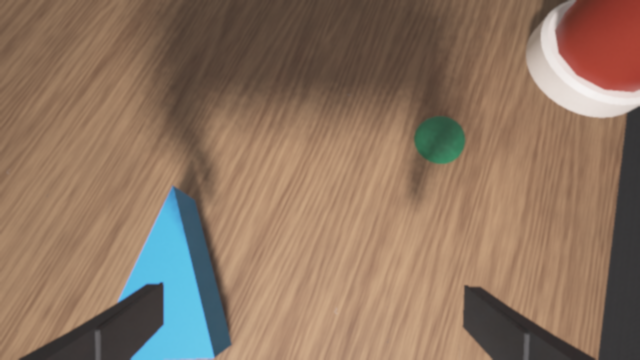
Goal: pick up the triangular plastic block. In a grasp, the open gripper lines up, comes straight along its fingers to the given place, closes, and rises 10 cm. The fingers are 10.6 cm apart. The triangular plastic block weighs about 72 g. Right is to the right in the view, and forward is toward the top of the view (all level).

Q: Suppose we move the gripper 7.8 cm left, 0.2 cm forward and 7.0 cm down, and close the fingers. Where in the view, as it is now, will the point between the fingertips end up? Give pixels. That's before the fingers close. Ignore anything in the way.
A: (175, 293)

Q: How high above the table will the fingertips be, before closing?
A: 1.0 cm

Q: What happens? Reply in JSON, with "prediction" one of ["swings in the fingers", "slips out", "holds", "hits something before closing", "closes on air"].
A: {"prediction": "holds"}

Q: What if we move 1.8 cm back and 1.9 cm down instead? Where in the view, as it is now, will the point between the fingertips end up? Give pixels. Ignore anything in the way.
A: (314, 349)

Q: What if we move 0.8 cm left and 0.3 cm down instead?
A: (292, 304)

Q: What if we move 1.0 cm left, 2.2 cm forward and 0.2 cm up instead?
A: (286, 242)
